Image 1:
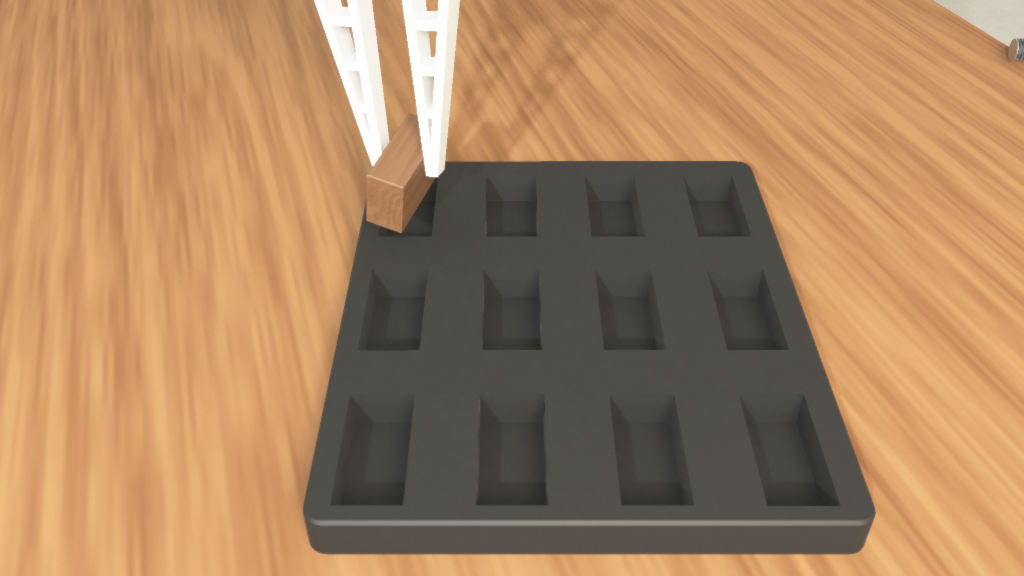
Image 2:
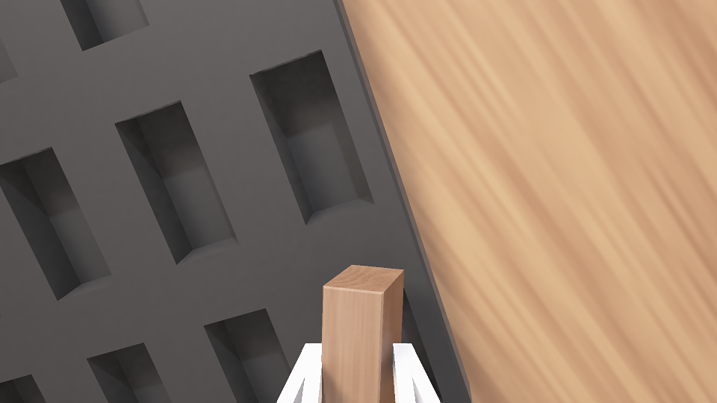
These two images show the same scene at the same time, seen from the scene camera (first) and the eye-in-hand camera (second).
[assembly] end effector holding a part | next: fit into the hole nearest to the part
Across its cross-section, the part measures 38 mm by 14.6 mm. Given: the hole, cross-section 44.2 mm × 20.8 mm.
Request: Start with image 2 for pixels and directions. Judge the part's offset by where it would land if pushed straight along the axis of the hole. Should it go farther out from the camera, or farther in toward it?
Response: Farther out from the camera, 10 mm.
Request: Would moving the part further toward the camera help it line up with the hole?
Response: No
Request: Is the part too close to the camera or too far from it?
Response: Too close
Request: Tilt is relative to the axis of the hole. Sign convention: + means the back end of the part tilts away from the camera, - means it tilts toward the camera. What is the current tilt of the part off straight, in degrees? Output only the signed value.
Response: -8
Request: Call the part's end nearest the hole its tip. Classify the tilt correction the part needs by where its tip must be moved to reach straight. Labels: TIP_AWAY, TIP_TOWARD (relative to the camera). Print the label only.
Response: TIP_TOWARD
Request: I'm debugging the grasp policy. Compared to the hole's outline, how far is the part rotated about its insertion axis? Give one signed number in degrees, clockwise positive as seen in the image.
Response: 19°
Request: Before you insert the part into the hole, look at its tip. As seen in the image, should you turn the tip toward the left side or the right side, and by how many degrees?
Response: The left side, 11 degrees
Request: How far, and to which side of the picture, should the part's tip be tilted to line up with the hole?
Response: 11° to the left
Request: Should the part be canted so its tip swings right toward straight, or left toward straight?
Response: Left
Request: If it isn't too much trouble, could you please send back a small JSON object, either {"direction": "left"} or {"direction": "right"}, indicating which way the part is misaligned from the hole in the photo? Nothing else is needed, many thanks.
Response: {"direction": "left"}
